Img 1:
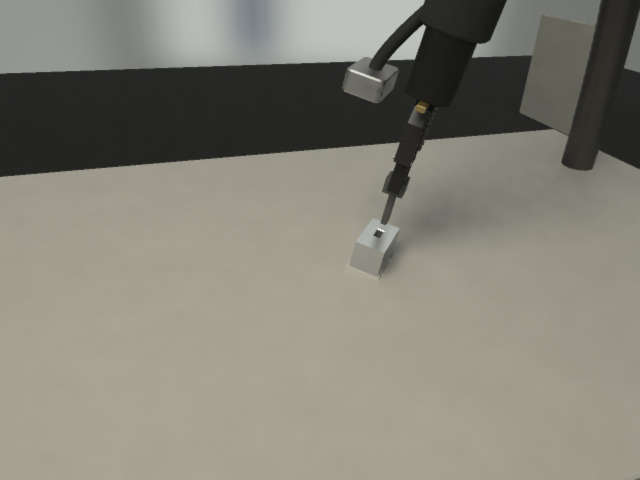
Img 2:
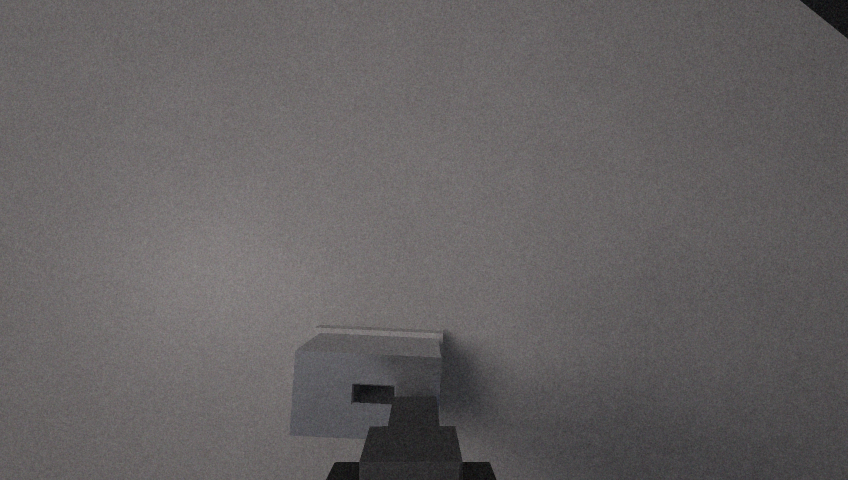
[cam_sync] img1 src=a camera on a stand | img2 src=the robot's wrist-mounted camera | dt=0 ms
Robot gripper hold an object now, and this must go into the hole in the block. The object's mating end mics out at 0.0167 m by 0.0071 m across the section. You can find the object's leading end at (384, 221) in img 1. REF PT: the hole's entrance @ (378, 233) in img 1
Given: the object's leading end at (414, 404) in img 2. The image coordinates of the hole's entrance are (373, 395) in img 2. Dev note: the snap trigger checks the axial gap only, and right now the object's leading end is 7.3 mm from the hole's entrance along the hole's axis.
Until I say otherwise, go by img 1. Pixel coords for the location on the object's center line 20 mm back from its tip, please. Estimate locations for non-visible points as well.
(389, 207)
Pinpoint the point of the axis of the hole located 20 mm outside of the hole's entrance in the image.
(383, 218)
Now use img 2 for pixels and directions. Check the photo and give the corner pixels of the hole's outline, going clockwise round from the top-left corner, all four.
(353, 385), (394, 387), (393, 405), (352, 403)
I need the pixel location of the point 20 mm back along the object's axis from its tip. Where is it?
(413, 430)
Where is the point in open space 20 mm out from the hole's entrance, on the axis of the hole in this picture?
(365, 417)
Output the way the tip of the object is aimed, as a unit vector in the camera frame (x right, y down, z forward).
[-0.01, 0.05, 1.00]
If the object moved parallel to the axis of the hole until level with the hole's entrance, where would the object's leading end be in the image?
(415, 397)
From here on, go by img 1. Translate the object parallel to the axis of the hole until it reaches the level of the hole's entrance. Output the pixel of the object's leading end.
(383, 226)
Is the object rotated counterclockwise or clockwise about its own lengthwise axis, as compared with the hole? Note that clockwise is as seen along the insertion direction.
Counterclockwise
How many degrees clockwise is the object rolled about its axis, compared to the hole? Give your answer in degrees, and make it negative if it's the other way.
-3
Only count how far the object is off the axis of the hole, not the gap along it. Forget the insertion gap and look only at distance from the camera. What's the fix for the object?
Move it toward the camera.
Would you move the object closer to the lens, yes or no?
Yes
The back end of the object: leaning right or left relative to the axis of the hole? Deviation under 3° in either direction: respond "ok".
ok
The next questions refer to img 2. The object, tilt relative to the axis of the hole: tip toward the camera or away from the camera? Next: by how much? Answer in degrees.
0°
